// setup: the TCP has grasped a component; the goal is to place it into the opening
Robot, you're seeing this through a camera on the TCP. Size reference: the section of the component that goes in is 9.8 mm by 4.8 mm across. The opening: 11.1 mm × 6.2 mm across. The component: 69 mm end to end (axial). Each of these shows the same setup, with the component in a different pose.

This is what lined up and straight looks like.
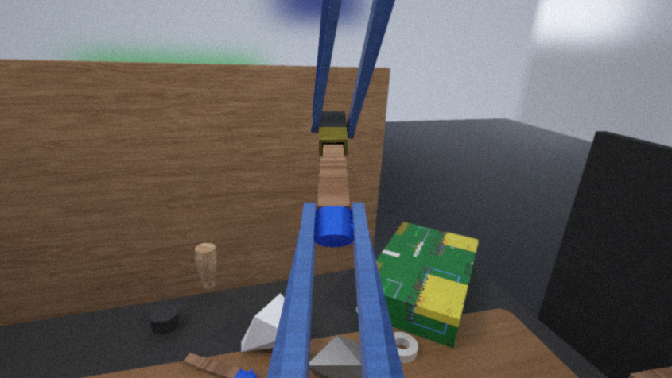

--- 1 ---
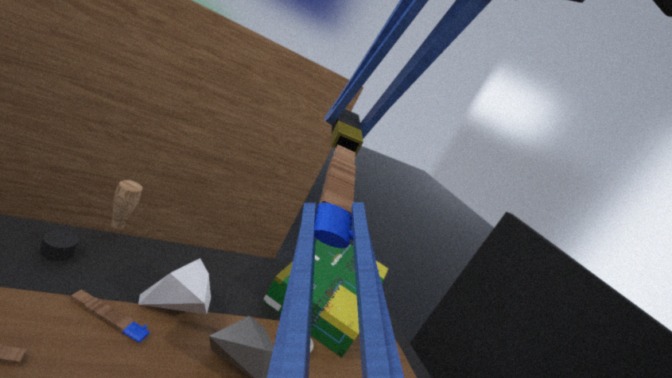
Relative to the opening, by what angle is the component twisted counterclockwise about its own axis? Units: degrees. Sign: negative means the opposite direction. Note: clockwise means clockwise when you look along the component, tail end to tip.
0
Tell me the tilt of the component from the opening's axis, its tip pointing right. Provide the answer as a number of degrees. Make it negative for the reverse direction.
5
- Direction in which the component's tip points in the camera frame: [0.09, -0.50, 0.86]

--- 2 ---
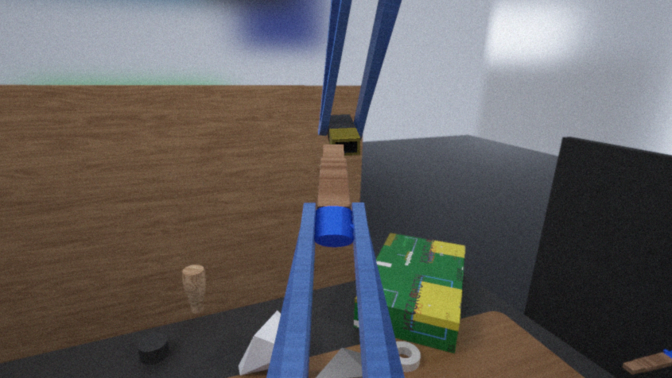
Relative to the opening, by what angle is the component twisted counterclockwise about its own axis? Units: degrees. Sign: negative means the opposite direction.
-2
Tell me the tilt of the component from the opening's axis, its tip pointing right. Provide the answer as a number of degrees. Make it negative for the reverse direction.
6
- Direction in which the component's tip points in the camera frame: [0.00, -0.54, 0.84]

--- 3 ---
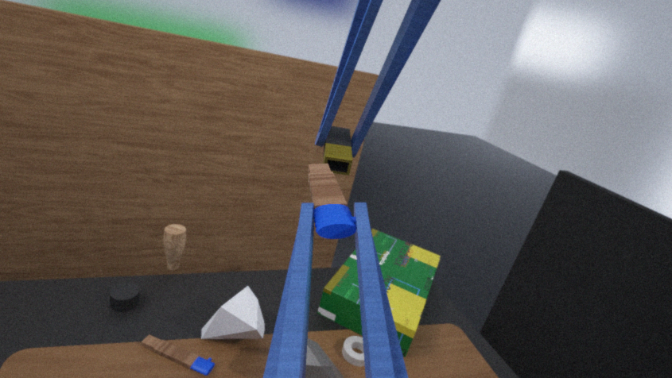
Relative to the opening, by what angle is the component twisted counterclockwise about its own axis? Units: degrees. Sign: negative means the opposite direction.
10
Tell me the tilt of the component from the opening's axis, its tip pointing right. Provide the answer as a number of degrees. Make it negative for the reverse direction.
-7
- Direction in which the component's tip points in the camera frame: [-0.13, -0.35, 0.93]

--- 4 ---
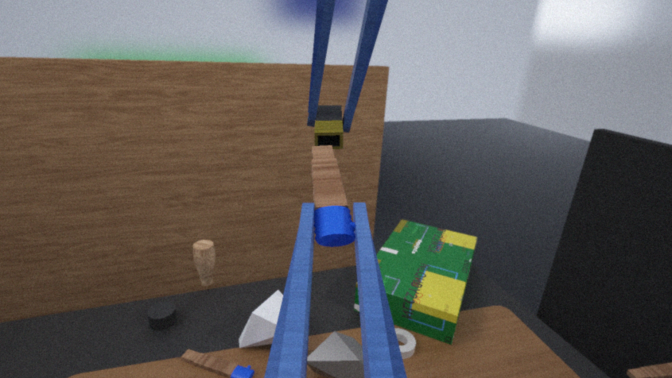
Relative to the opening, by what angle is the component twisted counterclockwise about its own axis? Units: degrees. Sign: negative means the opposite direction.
0
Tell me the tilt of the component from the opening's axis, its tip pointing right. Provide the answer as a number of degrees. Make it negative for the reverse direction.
-5
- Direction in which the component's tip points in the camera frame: [-0.09, -0.53, 0.85]

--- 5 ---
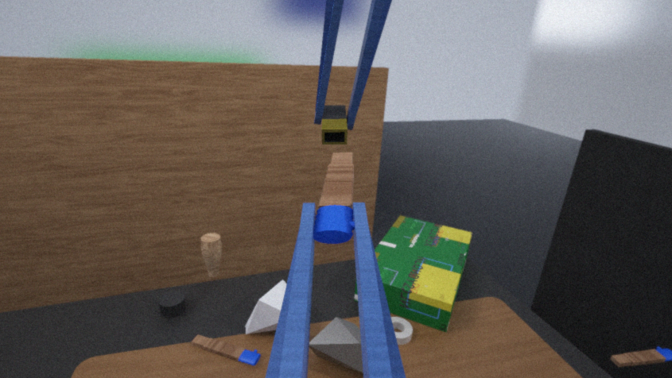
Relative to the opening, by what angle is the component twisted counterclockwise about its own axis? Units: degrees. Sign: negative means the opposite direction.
3
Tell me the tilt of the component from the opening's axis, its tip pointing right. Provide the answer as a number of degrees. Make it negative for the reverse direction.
4
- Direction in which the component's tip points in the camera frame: [0.08, -0.46, 0.88]

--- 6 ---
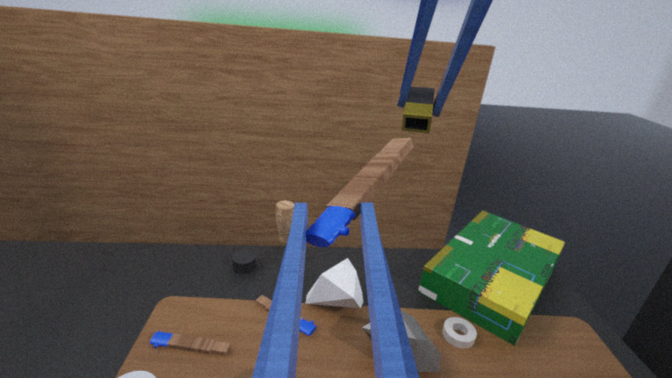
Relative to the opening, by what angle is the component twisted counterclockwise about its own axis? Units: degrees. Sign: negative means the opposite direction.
21
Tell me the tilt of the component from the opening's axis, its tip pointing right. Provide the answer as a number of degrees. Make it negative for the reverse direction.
19
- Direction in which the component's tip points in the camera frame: [0.56, -0.57, 0.61]

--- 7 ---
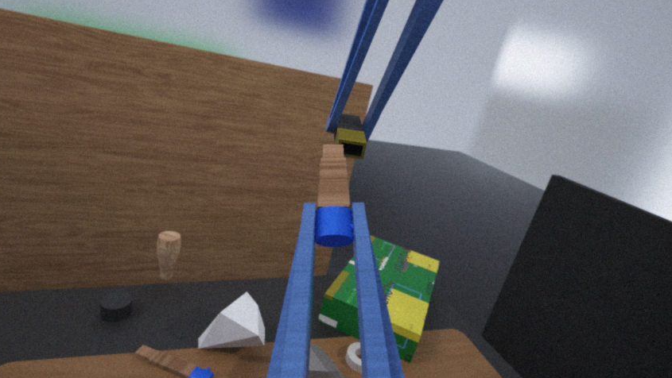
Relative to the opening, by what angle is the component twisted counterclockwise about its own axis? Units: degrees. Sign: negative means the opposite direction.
11
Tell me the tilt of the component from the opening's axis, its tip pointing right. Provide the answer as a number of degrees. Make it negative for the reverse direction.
2
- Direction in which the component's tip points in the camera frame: [0.00, -0.54, 0.84]
